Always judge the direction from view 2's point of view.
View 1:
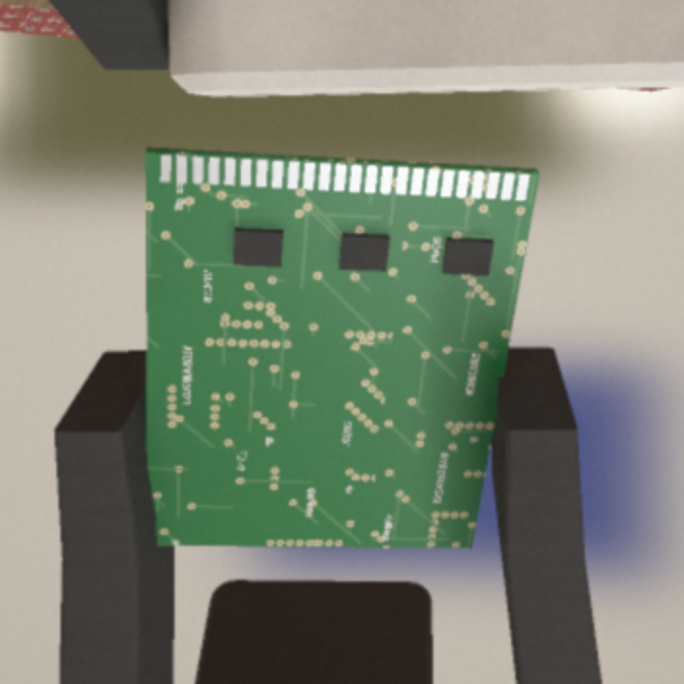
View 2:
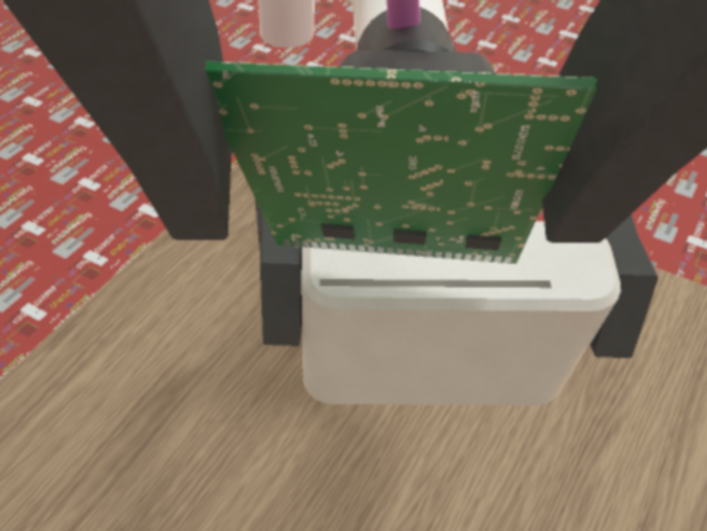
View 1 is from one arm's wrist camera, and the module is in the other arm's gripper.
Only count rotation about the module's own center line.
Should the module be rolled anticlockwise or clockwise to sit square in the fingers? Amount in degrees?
7 degrees anticlockwise

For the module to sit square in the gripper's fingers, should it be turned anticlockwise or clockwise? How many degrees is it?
7 degrees anticlockwise
